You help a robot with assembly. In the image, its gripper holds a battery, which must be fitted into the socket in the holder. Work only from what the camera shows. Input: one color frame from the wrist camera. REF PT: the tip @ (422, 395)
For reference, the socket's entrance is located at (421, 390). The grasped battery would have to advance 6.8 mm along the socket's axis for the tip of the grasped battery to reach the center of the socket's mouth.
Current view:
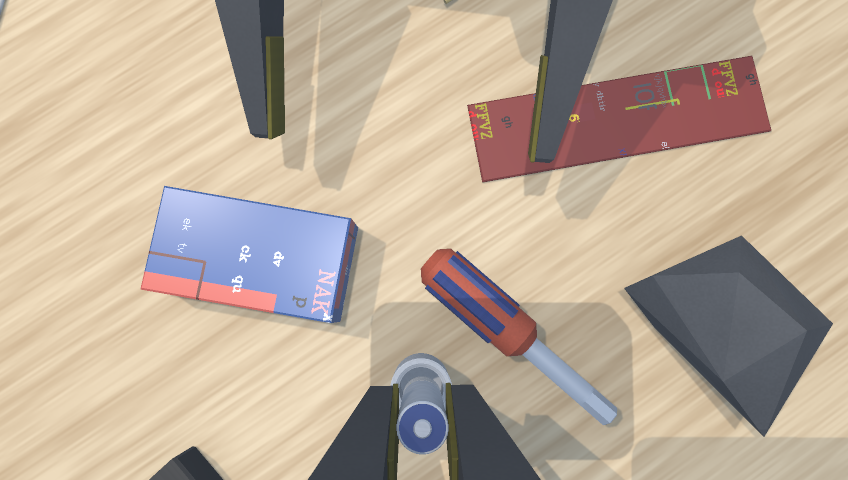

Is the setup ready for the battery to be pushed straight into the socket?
Yes. It's lined up and straight, so guide it straight in.
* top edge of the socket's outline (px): (421, 367)
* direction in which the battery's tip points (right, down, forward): [-0.01, 0.12, 0.99]
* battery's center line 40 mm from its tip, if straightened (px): (422, 424)
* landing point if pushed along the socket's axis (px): (421, 391)
